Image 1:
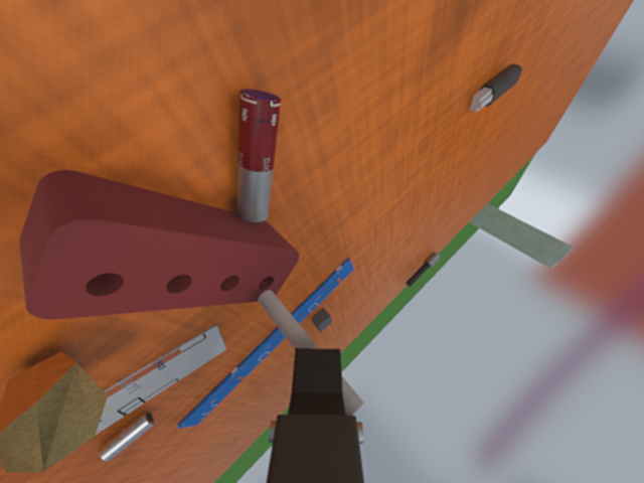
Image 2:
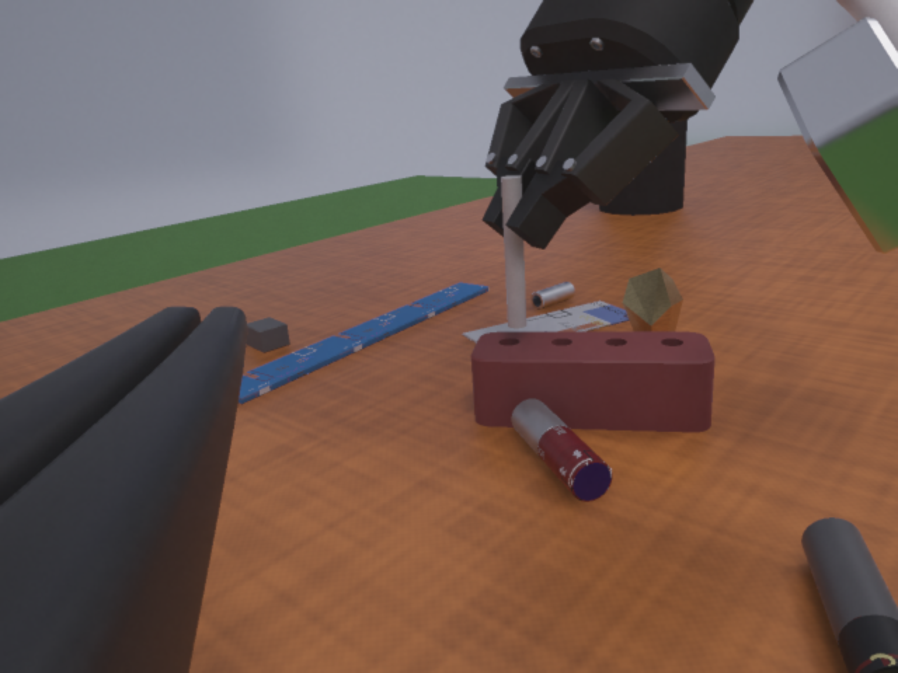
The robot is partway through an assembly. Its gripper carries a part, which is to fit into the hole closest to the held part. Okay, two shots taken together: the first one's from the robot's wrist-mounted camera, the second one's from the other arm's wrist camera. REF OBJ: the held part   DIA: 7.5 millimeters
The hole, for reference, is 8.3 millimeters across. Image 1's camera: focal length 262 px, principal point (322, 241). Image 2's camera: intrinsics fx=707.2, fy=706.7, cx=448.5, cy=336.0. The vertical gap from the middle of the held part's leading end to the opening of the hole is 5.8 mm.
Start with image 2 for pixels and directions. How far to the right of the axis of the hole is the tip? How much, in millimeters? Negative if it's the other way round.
3
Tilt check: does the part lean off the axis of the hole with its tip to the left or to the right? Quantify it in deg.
0°
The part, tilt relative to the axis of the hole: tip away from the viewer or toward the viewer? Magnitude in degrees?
0°
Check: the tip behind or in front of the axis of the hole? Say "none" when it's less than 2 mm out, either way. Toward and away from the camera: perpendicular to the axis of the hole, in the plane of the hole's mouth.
behind
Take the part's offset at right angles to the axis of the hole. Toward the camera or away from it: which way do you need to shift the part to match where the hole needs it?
Toward
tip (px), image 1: (265, 296)
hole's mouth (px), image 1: (266, 283)
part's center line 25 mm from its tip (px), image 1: (298, 338)
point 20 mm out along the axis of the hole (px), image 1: (291, 312)
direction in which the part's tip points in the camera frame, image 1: [-0.65, -0.57, 0.51]
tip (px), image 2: (517, 325)
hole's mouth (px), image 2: (509, 341)
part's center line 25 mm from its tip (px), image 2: (514, 264)
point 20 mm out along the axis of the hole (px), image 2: (507, 293)
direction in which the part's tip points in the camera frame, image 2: [0.07, 0.94, 0.34]
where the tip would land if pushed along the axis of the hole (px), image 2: (517, 339)
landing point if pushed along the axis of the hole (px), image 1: (258, 288)
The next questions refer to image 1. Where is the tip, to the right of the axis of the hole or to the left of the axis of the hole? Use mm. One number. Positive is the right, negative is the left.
-4
